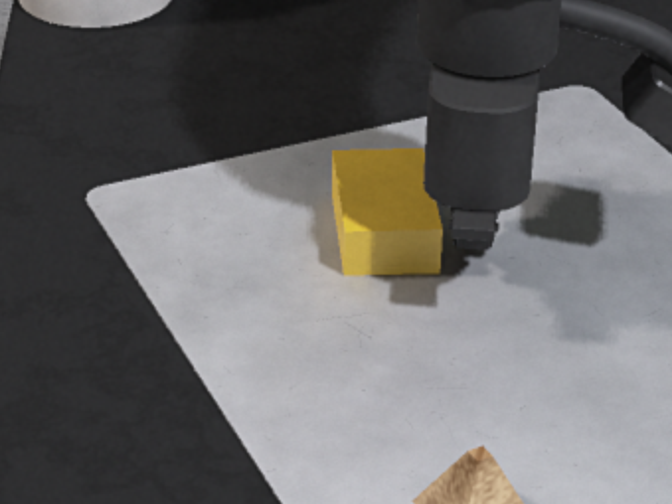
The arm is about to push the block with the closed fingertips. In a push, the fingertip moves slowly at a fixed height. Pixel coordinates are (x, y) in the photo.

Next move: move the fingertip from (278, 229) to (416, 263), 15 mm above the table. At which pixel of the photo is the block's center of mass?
(384, 210)

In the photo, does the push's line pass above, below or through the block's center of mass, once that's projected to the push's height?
Below it

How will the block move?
It slides, and turns counterclockwise by about 40° (seen from above).
